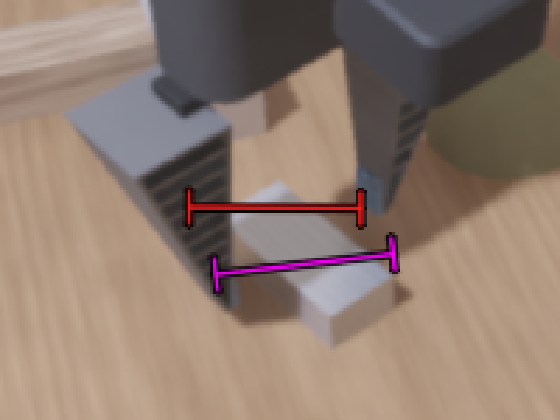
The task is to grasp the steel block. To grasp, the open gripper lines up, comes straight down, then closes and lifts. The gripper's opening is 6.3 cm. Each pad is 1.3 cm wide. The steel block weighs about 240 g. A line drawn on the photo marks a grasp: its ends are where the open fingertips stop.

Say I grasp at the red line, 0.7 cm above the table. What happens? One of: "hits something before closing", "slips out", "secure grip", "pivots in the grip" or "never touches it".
slips out
